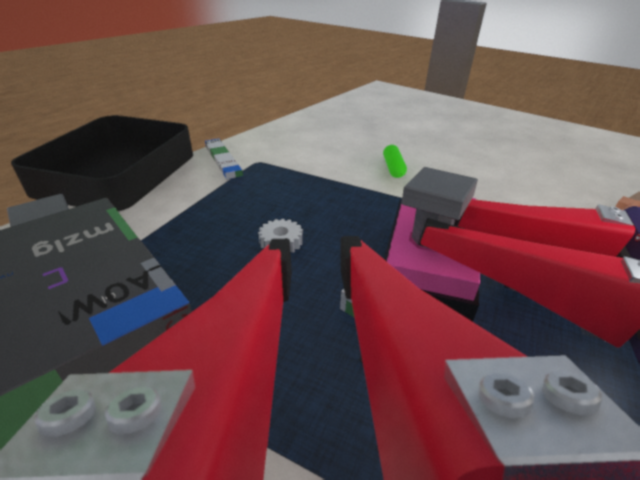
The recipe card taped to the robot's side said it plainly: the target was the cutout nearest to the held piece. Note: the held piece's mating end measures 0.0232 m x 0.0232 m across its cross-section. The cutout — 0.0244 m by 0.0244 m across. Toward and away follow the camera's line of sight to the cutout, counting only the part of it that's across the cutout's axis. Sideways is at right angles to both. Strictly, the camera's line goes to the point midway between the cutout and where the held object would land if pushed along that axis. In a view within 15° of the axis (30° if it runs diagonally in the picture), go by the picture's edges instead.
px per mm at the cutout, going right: 1.5
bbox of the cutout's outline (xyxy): [408, 228, 446, 251]
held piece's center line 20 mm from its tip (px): [435, 213]
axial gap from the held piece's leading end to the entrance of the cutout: 2 mm
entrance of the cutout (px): [427, 239]
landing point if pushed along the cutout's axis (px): [429, 241]
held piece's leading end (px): [430, 238]
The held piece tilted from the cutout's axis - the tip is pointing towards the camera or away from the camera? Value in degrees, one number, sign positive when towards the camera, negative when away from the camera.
2
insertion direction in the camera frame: [-0.02, 0.80, 0.60]
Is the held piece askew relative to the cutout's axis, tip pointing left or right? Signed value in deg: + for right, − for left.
2
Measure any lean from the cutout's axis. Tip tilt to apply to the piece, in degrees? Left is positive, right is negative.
+2°
